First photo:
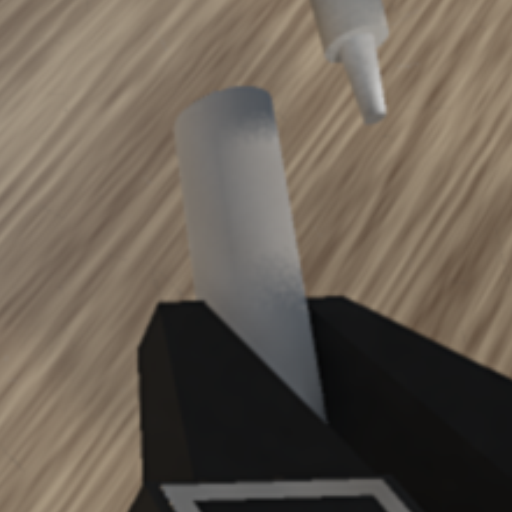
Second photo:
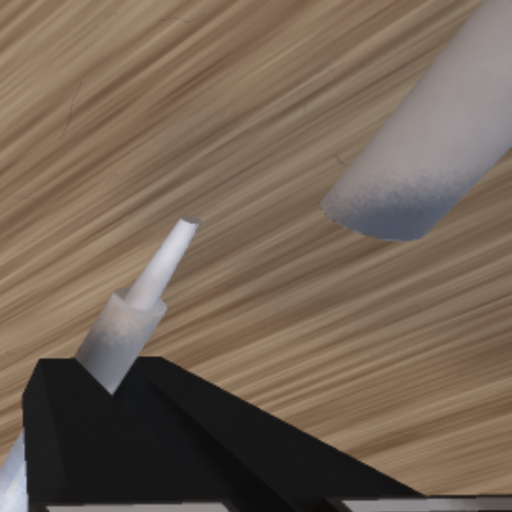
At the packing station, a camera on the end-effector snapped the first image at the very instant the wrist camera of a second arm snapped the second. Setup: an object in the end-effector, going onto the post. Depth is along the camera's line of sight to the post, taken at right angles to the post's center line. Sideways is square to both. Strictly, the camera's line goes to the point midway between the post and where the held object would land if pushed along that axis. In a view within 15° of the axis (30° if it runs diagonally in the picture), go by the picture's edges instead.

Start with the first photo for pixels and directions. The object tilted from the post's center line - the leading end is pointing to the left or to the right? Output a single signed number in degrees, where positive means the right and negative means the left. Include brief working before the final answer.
Leading end at [221, 113]
20 mm back along its center line: [247, 287]
If it were straight, that would be at [254, 287]
The difference has a component of 7.0 px to the left
At about 12.63 px/mm, that's 7.0 / 12.63 = 0.6 mm
Its tail end leans asin(0.6 / 20) = 2° that way, so its leading end points to the right
So: 2
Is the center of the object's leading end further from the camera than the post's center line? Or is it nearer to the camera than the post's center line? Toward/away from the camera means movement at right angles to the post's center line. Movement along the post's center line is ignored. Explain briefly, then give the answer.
The first photo: leading end at [221, 113], post at [374, 118]
The second photo: leading end at [369, 220], post at [191, 219]
Let g be the gap along the axis, d the offset away from the first photo's camera, and s the offset to the right in the first photo
s ≈ -12.0 mm
In the first photo it looks -5.9 mm out along the axis: 0.86 g + 0.5 d + 0.03 s = -5.9
In the second photo it looks 13.3 mm across the axis (right is positive): -0.99 d - 0.15 s = 13.3
Solving: g = 0.3 mm, d = -11.6 mm
So: nearer
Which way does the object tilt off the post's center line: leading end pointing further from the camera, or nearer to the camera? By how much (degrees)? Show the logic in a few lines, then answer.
If it were straight, the object would be seen about 57° from end-on
It's seen about 55° from end-on
Its tail end leans 57 - 55 = 2° nearer to the camera, so its leading end points further from the camera
So: 2 deg further
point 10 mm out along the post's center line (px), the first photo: [395, 202]
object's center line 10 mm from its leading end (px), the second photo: [466, 110]
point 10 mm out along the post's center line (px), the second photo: [259, 110]
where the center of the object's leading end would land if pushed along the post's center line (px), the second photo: [366, 223]
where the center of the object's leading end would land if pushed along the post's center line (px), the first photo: [220, 111]
